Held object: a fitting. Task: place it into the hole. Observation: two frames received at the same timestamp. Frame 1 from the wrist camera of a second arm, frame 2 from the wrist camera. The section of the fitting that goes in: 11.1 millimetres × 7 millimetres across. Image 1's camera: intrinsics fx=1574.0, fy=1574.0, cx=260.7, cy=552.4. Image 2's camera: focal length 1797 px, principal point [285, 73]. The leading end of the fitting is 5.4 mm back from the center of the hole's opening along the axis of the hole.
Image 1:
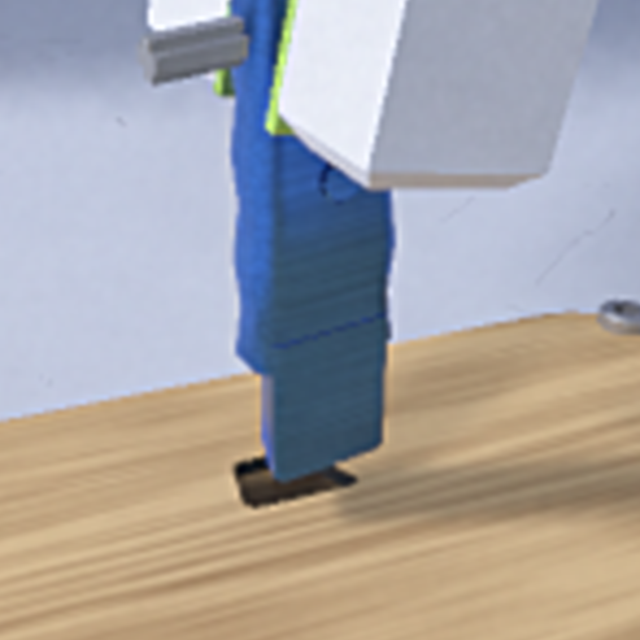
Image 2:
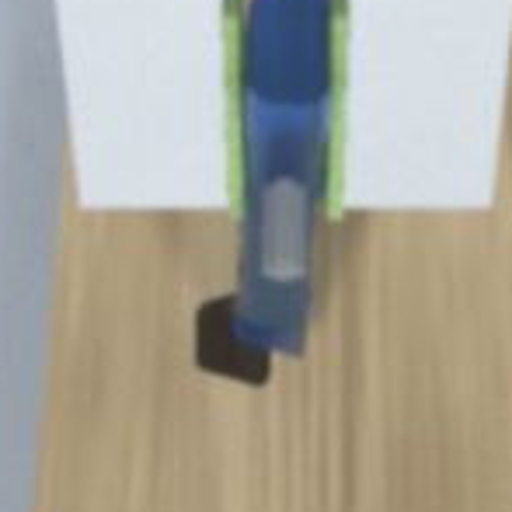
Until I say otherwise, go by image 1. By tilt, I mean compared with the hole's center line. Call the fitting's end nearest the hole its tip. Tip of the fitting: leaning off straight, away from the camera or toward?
Away
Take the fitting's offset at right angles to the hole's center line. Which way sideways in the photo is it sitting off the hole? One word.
right
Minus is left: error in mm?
2 mm
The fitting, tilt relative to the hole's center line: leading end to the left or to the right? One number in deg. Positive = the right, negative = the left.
4
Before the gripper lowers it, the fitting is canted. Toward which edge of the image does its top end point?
Left
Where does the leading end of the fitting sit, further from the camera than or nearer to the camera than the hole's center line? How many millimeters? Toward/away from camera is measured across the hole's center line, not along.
Nearer, 3 mm
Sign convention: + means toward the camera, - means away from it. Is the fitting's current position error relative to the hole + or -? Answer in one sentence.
The error is +.
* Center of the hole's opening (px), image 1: [286, 475]
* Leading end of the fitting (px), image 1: [312, 446]
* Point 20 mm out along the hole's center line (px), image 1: [304, 279]
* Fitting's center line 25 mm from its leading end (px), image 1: [315, 191]
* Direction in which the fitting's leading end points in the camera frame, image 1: [0.01, 0.77, 0.64]
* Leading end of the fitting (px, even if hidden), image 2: [270, 308]
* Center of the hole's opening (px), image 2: [233, 335]
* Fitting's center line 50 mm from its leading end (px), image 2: [289, 47]
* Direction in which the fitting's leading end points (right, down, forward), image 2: [-0.04, 0.52, 0.85]
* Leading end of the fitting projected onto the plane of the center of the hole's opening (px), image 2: [270, 335]
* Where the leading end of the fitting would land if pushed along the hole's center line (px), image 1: [307, 496]
